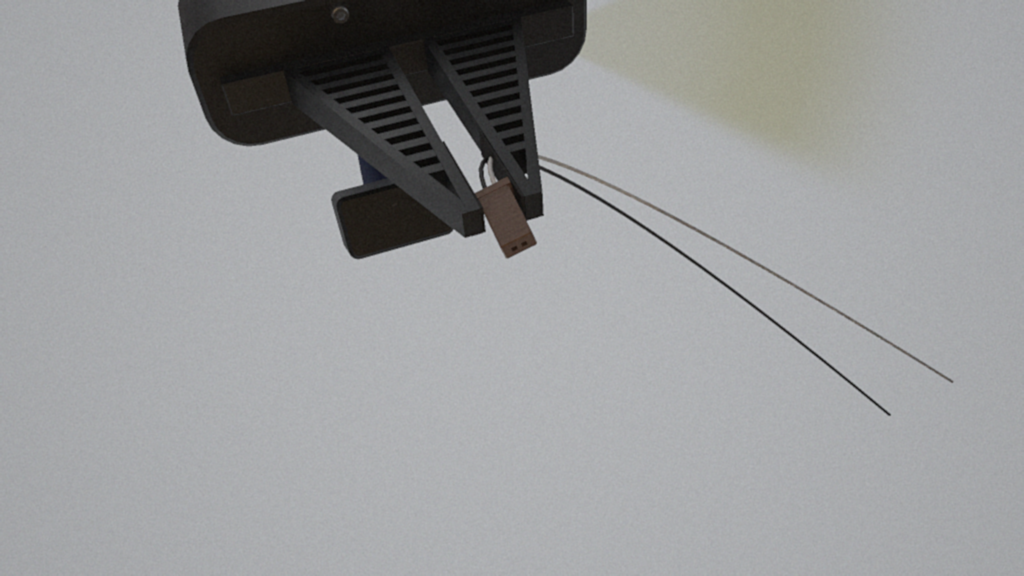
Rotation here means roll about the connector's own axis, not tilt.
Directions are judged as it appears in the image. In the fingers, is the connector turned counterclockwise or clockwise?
counterclockwise

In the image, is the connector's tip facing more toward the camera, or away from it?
toward
